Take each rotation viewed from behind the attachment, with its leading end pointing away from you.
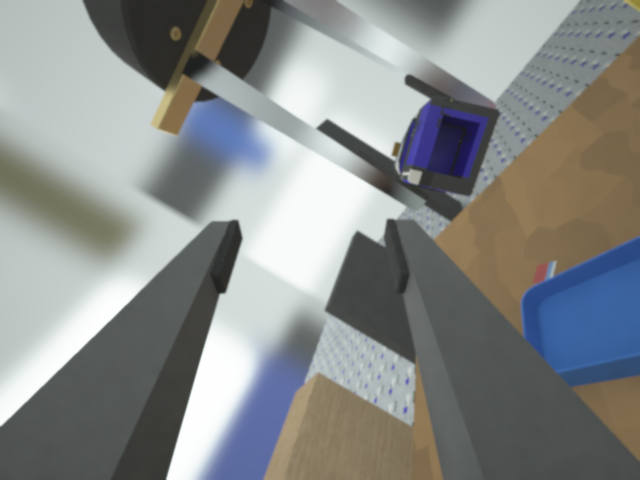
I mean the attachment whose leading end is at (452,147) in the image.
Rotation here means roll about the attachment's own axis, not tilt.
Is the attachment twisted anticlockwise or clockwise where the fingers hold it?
clockwise
